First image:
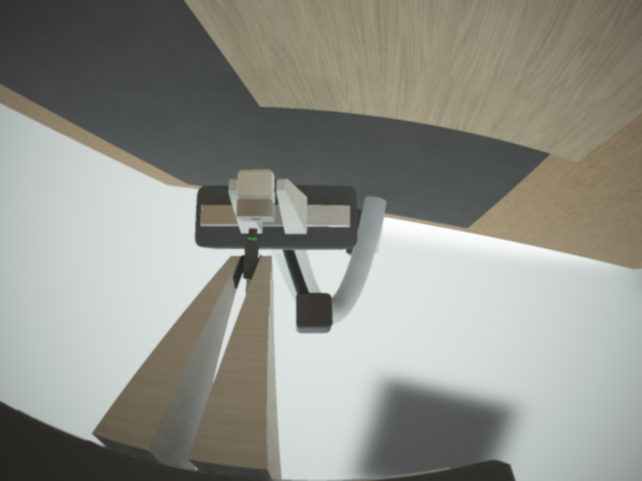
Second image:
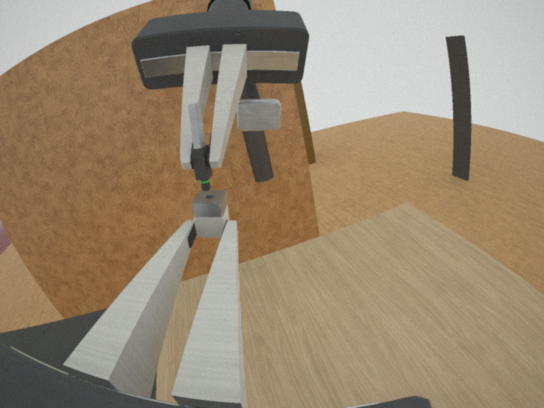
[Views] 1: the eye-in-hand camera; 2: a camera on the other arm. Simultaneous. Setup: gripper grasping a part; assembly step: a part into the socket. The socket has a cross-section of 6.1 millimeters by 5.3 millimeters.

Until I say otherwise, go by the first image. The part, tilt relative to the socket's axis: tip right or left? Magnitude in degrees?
3° right
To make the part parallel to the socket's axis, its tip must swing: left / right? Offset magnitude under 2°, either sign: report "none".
Left
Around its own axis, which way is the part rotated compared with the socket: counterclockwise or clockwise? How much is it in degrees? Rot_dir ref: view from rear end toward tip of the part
Hard to tell from this view: somewhere between 27° clockwise and 19° counterclockwise. A closer look or another angle would help.
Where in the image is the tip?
(253, 228)
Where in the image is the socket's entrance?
(255, 219)
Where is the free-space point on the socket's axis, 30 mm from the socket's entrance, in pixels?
(255, 278)
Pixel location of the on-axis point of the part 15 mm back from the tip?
(251, 257)
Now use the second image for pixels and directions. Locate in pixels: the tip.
(206, 189)
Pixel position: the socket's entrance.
(209, 196)
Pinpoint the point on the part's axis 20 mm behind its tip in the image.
(201, 156)
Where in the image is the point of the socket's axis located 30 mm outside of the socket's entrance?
(204, 146)
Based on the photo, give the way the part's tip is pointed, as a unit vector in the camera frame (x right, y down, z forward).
[0.05, 0.89, 0.46]
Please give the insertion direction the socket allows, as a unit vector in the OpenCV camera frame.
[0.00, 0.89, 0.45]
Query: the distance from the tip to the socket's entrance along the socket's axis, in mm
5
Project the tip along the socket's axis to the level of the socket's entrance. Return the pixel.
(207, 196)
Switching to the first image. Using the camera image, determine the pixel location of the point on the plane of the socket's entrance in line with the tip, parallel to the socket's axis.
(253, 219)
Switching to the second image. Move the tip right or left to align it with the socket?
Right
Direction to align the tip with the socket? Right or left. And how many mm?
1 mm right
